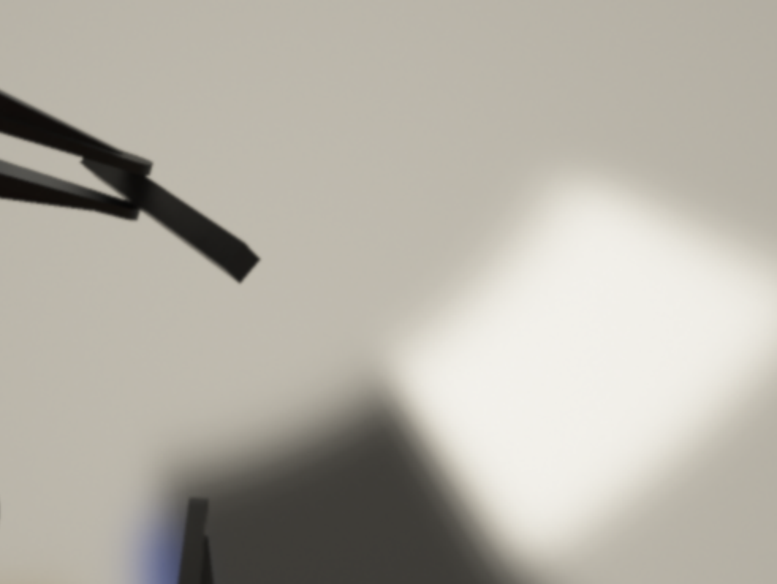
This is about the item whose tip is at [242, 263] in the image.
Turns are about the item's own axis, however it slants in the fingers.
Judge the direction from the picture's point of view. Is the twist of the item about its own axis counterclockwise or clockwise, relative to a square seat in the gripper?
Clockwise
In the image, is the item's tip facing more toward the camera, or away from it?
Toward
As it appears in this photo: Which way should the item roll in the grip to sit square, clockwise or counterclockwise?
Counterclockwise
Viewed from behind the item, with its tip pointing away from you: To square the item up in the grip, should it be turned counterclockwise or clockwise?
Clockwise
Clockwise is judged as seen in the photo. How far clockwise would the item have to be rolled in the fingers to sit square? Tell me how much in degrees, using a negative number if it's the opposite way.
-29
